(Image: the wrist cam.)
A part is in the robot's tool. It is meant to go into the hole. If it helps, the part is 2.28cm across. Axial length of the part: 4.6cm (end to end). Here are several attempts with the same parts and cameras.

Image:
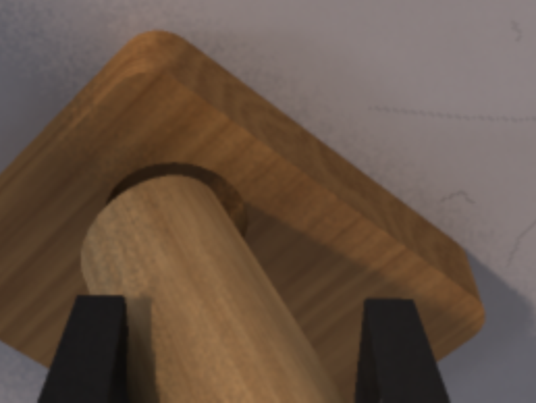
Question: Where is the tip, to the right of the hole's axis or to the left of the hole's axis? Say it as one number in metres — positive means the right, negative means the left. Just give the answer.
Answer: -0.0032
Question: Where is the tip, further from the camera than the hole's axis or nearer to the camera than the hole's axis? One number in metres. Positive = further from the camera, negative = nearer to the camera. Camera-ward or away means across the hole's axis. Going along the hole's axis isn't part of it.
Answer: -0.0009
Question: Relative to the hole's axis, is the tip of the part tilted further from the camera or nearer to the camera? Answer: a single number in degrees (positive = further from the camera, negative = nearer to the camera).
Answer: +5
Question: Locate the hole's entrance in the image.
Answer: x=176, y=219
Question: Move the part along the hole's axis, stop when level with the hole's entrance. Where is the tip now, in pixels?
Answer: x=157, y=213

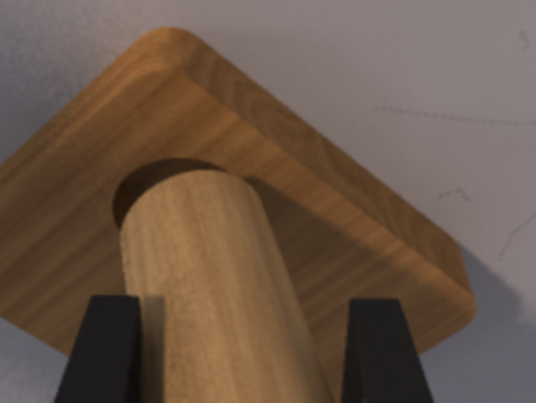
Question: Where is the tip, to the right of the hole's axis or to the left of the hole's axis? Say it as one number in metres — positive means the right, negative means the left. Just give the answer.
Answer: +0.0020
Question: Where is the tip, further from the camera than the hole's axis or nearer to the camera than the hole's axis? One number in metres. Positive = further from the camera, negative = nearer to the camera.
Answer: -0.0025
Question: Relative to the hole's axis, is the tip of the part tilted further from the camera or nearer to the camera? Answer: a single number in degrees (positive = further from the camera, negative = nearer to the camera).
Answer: +5
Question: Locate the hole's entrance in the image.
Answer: x=182, y=211
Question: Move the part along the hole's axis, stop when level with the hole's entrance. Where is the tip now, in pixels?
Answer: x=195, y=201

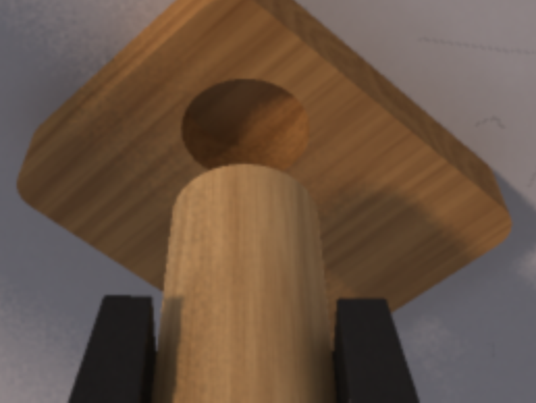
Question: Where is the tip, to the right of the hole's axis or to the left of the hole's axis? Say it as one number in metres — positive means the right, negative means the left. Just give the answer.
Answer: 0.0000
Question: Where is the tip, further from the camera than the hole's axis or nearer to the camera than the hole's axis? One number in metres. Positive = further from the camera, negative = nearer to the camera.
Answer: 0.0000
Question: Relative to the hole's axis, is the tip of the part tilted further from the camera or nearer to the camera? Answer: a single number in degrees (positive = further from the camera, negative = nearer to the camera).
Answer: 0
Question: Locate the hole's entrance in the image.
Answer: x=245, y=130
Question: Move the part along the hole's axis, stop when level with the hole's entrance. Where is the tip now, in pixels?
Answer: x=245, y=130

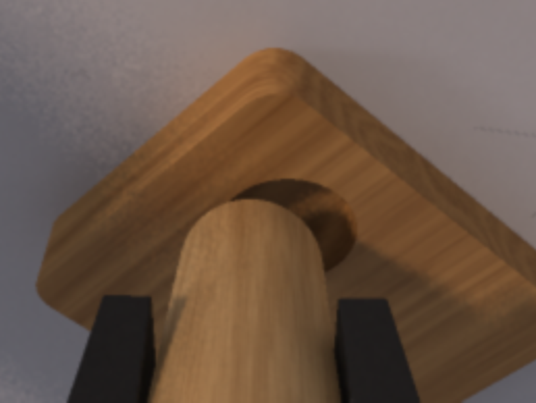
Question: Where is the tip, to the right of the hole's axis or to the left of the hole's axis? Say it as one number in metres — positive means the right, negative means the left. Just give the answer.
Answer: -0.0060
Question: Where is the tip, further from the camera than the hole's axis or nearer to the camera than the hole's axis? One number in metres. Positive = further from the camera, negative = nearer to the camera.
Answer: +0.0010
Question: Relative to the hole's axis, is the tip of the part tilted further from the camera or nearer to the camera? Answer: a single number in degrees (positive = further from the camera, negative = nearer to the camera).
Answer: +21
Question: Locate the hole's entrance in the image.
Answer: x=287, y=232
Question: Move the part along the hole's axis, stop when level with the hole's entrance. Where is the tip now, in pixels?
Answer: x=250, y=237

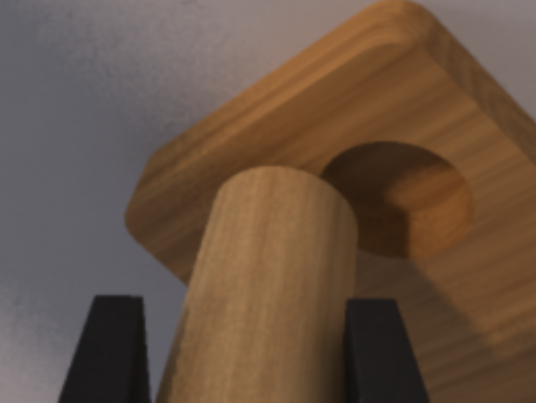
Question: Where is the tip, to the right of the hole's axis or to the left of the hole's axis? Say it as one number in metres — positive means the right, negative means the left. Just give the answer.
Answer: -0.0161
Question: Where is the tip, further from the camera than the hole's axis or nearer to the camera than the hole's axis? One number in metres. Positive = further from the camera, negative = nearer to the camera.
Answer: +0.0070
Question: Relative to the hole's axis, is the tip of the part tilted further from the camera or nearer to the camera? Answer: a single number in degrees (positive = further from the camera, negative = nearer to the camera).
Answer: 0
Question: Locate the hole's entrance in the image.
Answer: x=393, y=202
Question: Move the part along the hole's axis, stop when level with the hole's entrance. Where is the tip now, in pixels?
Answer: x=285, y=216

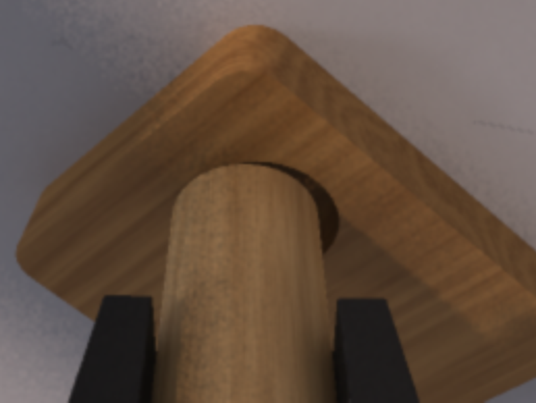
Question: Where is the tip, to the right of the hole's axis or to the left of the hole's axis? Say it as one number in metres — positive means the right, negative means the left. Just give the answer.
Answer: -0.0031
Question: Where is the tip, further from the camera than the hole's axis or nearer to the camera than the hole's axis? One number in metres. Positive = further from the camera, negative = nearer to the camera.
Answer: -0.0004
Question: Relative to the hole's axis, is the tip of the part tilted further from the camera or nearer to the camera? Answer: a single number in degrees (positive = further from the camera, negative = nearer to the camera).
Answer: +1
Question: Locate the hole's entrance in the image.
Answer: x=265, y=217
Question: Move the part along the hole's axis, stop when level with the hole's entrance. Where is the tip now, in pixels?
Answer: x=246, y=212

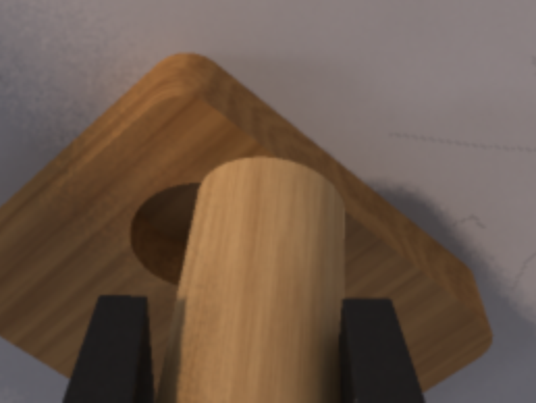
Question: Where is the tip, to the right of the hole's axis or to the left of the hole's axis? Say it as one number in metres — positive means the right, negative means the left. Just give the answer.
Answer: +0.0112
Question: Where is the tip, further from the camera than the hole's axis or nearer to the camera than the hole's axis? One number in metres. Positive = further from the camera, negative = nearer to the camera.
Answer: -0.0112
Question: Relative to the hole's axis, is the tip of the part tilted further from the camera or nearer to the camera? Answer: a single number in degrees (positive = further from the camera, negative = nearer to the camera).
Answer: -10
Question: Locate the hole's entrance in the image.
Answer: x=199, y=237
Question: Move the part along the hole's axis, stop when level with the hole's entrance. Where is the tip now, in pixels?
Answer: x=269, y=186

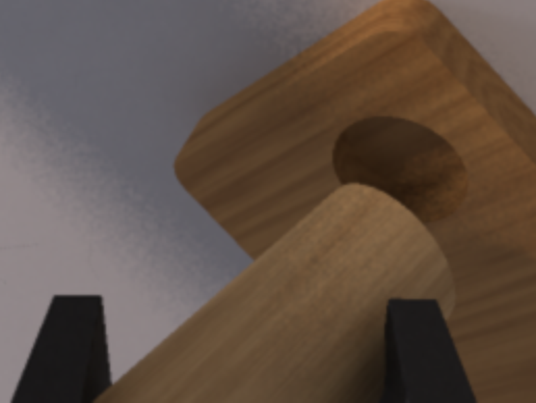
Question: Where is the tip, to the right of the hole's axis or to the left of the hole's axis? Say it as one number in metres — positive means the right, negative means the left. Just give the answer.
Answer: +0.0015
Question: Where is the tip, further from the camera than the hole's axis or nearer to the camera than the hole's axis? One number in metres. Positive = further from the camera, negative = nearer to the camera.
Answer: -0.0030
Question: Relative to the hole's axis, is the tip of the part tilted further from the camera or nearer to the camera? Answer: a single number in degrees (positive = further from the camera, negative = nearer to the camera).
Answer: -3
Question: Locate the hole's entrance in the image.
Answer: x=398, y=171
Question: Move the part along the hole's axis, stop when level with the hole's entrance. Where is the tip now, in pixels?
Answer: x=409, y=161
